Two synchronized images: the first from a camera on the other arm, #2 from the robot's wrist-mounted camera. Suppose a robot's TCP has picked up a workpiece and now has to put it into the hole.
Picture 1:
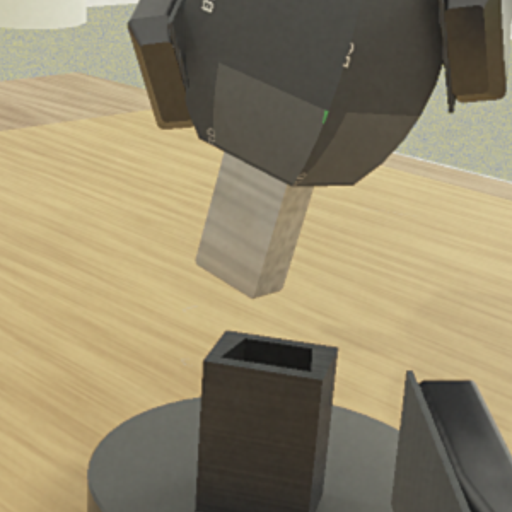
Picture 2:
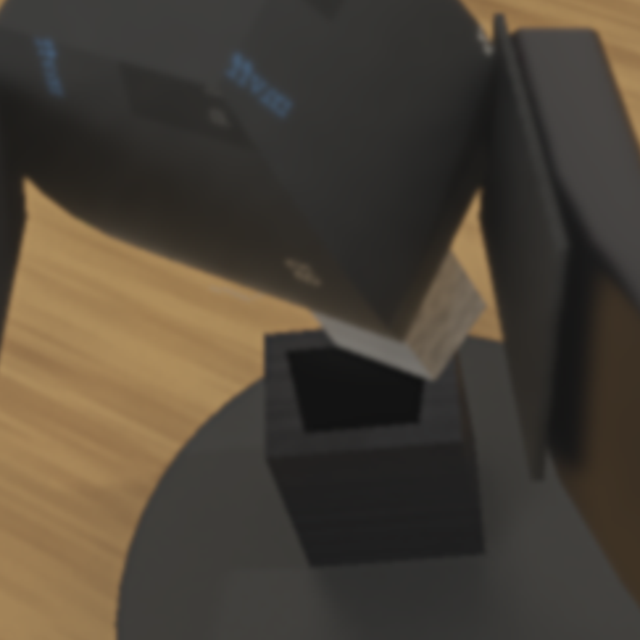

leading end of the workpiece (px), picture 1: (241, 280)
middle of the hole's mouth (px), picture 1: (272, 353)
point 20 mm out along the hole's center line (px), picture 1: (284, 201)
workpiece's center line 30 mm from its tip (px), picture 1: (310, 39)
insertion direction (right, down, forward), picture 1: [-0.03, 0.90, 0.44]
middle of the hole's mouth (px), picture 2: (359, 385)
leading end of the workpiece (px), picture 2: (406, 325)
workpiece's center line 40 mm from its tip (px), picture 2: (189, 30)
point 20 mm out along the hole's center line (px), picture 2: (320, 252)
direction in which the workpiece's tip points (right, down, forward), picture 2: [0.37, 0.54, 0.76]
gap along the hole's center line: 9.2 mm
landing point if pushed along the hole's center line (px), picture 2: (419, 383)
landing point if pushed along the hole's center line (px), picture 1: (236, 347)

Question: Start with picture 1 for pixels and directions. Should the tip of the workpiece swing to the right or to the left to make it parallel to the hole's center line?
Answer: right

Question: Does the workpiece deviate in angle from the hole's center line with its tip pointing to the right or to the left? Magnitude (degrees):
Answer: left, 11.7°

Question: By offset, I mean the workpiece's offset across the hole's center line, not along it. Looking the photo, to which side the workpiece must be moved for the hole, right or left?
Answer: Right

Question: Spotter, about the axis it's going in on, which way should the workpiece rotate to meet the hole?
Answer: Counterclockwise

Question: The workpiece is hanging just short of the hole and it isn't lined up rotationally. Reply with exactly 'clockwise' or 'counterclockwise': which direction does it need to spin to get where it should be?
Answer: counterclockwise

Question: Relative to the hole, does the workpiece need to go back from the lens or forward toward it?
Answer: Forward toward the lens, 1.3 mm.

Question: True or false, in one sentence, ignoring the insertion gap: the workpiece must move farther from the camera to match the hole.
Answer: False, it must not move farther from the camera.

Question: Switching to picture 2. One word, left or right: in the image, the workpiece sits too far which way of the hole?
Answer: right

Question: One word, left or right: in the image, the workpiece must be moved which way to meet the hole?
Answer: left

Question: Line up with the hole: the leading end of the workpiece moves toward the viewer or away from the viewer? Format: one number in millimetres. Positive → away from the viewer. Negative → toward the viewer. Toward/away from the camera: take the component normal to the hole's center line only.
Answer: 1.2

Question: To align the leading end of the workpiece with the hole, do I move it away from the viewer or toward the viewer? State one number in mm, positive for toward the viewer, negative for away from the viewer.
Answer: -1.2
